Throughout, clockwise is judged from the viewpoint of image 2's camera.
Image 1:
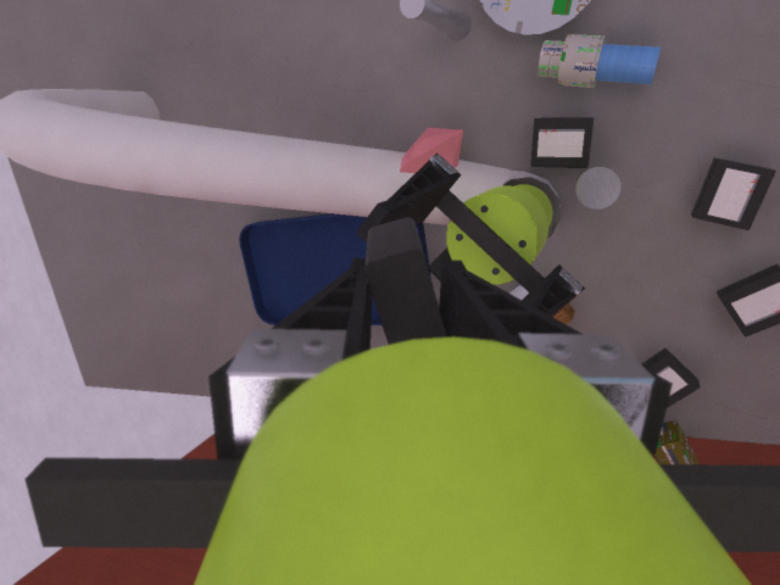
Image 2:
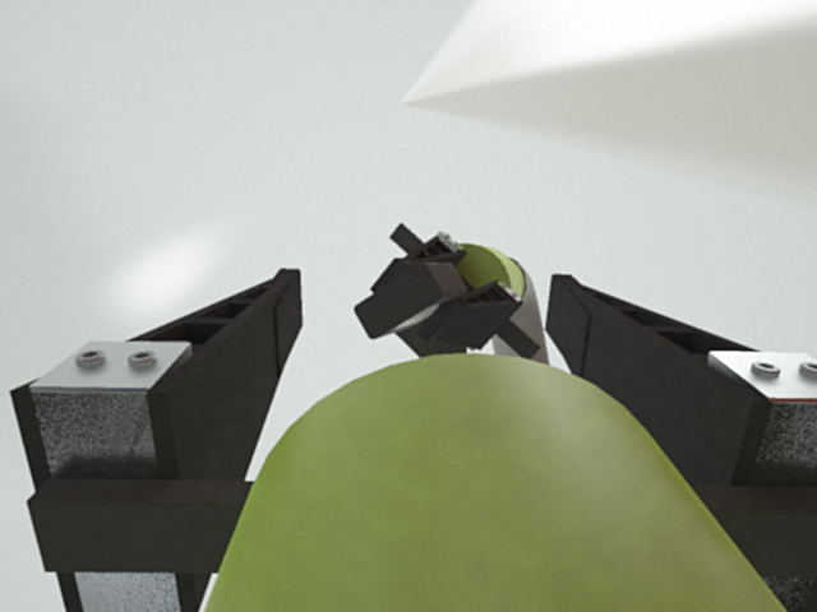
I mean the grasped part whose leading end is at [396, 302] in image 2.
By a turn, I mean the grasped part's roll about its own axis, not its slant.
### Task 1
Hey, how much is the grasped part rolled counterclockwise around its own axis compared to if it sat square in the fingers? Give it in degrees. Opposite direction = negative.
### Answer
-18
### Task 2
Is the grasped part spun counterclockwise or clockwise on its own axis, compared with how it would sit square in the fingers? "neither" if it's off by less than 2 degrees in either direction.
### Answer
Clockwise
